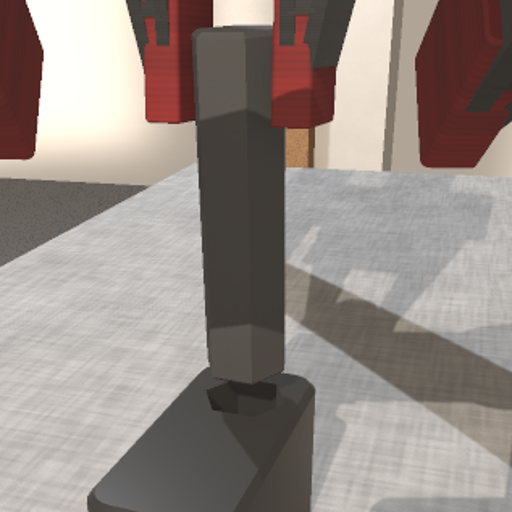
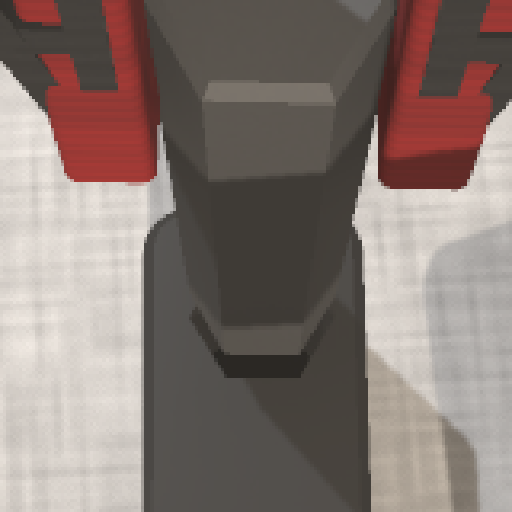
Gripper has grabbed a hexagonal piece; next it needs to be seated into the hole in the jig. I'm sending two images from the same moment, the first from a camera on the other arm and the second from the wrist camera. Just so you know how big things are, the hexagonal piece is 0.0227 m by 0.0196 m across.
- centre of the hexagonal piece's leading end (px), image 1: (245, 367)
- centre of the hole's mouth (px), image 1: (245, 396)
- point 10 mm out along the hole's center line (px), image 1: (245, 364)
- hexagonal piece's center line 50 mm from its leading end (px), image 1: (241, 188)
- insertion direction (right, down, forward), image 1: [0.02, 0.91, 0.41]
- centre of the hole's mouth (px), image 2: (262, 316)
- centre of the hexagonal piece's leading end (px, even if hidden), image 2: (262, 295)
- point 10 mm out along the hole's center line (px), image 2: (262, 294)
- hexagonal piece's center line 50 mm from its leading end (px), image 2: (266, 163)
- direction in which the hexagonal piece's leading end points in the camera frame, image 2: [0.00, 0.14, 0.99]
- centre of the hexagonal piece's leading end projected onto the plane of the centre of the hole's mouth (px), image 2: (262, 315)
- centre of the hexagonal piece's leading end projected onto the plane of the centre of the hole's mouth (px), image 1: (245, 396)
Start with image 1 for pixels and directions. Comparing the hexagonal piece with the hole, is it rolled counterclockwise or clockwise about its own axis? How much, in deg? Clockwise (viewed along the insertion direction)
clockwise, 2°
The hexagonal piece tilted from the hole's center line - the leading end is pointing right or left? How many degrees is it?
right, 1°
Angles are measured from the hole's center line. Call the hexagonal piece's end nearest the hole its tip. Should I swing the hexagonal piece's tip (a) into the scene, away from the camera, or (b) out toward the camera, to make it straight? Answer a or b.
b
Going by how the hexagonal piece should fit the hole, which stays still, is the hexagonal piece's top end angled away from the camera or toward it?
The top end is angled 3 degrees toward the camera.
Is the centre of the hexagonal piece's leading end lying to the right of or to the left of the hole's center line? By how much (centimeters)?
right, 0.01 cm
